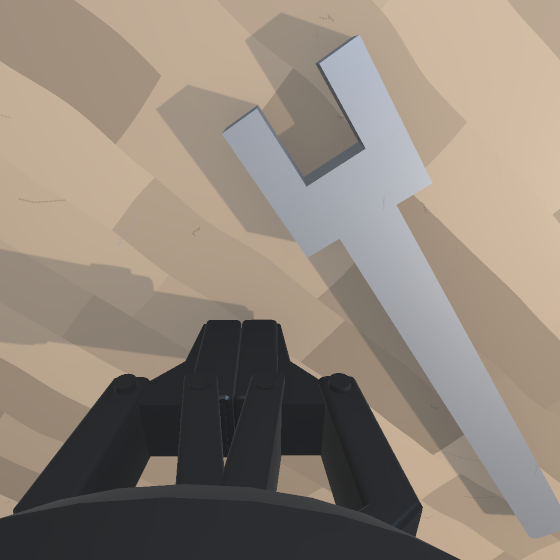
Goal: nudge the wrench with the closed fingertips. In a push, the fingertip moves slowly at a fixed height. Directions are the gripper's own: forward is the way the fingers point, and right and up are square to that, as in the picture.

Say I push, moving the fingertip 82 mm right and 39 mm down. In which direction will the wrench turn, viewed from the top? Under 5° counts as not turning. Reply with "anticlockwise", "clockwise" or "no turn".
anticlockwise

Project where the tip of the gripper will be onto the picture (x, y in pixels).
(509, 448)

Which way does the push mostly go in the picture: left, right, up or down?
right

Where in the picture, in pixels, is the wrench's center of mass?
(441, 346)

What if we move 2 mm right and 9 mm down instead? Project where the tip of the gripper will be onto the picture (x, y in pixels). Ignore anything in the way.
(249, 373)

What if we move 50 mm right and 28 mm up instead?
(447, 250)

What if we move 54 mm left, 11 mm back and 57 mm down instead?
(68, 522)

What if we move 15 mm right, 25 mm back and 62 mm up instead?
(317, 105)
